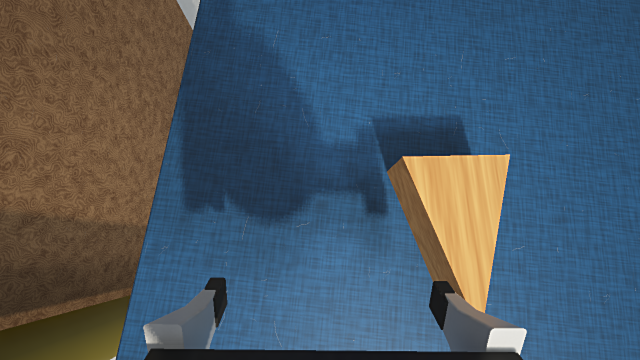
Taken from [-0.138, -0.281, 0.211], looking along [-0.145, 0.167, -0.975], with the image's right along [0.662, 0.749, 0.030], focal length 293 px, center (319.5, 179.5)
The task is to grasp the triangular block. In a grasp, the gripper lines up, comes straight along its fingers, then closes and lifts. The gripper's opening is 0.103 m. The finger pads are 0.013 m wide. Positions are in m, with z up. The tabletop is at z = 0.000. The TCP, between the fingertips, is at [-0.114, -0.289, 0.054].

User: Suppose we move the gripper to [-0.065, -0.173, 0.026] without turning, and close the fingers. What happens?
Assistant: A finger hits the triangular block on the way in.

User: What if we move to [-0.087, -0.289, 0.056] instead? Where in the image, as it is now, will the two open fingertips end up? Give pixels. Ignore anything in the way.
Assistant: [261, 336] and [472, 339]

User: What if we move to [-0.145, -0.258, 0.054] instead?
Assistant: [239, 204] and [430, 208]

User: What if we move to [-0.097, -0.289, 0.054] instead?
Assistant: [248, 318] and [454, 320]
